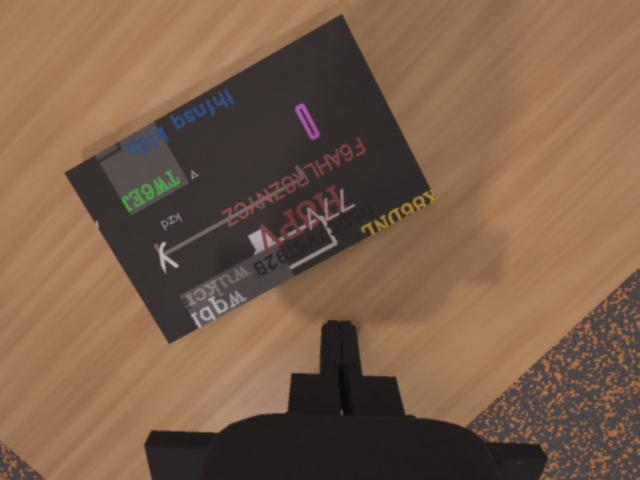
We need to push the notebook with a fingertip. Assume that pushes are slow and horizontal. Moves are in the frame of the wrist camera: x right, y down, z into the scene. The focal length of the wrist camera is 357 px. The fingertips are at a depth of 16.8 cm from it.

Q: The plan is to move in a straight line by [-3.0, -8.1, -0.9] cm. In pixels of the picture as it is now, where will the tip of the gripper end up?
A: [271, 166]

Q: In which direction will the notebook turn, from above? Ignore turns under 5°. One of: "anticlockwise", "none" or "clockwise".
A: anticlockwise
